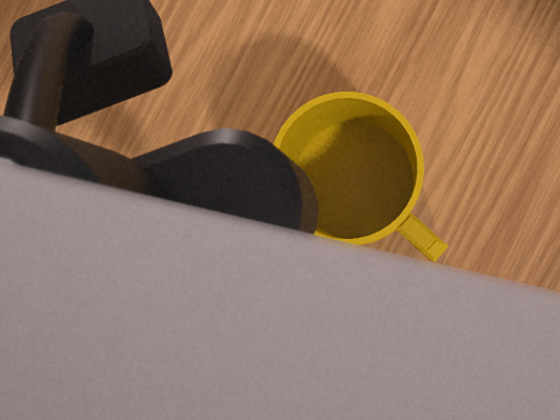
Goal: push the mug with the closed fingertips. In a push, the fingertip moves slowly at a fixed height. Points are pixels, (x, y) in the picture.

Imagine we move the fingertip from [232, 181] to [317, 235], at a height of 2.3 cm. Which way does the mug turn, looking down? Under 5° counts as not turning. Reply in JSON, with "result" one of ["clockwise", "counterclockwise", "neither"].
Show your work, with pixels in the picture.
In the picture, it goes mostly right.
The center of mass is at [358, 182].
The push's line passes below the center of mass.
Pushing right, below the center of mass, turns it counterclockwise.
Answer: {"result": "counterclockwise"}
